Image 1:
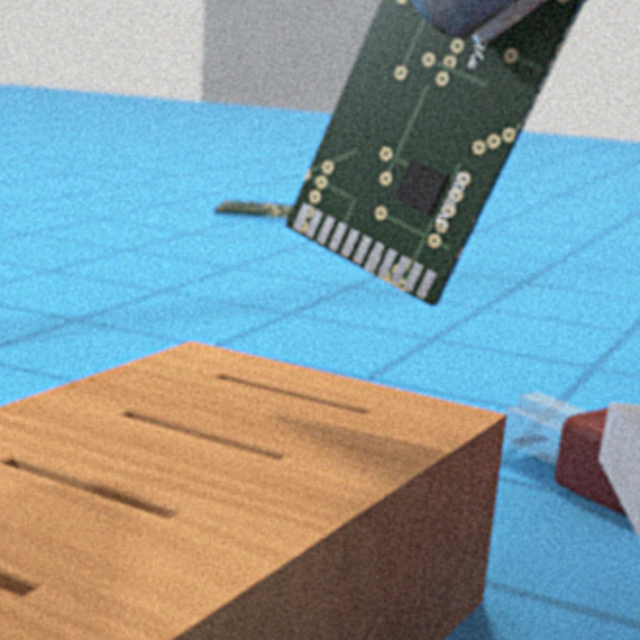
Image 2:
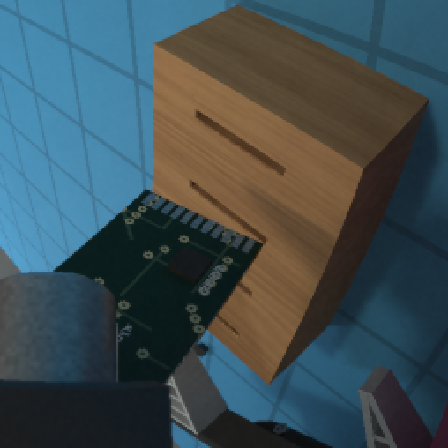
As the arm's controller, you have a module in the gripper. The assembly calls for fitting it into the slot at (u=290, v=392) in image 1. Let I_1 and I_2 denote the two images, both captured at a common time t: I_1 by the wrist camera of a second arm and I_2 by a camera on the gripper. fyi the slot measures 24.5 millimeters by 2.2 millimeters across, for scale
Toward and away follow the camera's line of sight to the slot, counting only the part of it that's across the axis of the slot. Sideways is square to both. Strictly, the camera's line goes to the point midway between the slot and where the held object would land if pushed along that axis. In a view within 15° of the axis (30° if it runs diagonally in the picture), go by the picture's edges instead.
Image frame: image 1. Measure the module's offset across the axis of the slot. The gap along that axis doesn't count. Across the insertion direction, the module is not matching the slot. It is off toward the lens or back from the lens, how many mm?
Toward the lens, 4.9 mm.

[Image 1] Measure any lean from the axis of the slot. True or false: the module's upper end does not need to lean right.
true

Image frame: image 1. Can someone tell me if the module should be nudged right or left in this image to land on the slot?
It should be nudged left.

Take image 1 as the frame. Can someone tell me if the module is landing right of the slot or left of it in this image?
It's landing right of it.
